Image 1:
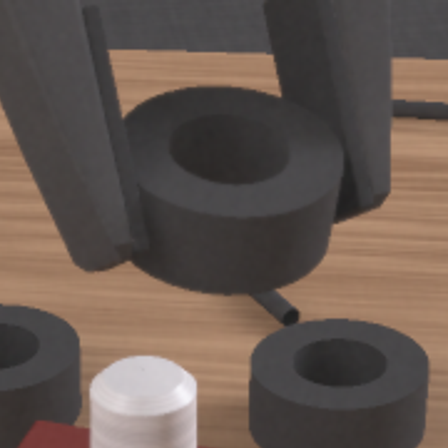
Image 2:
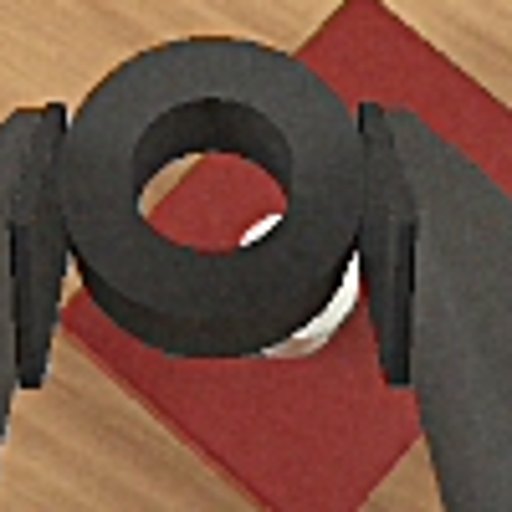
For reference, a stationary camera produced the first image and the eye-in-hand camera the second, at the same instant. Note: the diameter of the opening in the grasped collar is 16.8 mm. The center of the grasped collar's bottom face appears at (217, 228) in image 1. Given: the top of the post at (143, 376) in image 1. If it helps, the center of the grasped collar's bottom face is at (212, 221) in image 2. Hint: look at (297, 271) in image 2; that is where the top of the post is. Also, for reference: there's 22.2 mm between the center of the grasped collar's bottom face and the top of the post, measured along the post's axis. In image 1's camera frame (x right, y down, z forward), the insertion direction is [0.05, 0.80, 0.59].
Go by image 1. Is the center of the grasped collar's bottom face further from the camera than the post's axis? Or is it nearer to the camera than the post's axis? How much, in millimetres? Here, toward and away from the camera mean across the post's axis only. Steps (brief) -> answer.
Leading end at (217, 228), post at (143, 376)
Gap along the axis ≈ 22.2 mm
Pushed straight on, it lands at (215, 364)
Its miss has a component of 11.3 px further from the camera
Scale that way ≈ 3.5 px/mm
Offset = 11.3 / 3.5 = 3.2 mm
Final answer: 3.2 mm further
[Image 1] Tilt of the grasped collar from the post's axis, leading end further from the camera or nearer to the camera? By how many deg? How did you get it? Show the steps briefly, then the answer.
If it were straight, the grasped collar would be seen about 63° from end-on
It's seen about 54° from end-on
Its top leans 63 - 54 = 9° nearer to the camera, so its leading end points further from the camera
Final answer: 9 degrees further
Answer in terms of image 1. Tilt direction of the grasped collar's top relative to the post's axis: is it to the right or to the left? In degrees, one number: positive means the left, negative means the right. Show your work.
Leading end at (217, 228)
10 mm back along its center line: (226, 168)
If it were straight, that would be at (218, 162)
The difference has a component of 7.3 px to the right
At about 7.29 px/mm, that's 7.3 / 7.29 = 1.0 mm
Its top leans asin(1.0 / 10) = 6° that way, so its leading end points to the left
Final answer: -6
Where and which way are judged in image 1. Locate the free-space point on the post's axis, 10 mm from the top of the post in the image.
(143, 316)
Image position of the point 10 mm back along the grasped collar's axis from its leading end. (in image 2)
(212, 184)
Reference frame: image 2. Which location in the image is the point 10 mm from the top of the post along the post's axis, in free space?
(303, 256)
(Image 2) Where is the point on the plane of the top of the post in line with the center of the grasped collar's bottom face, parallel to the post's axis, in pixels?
(207, 259)
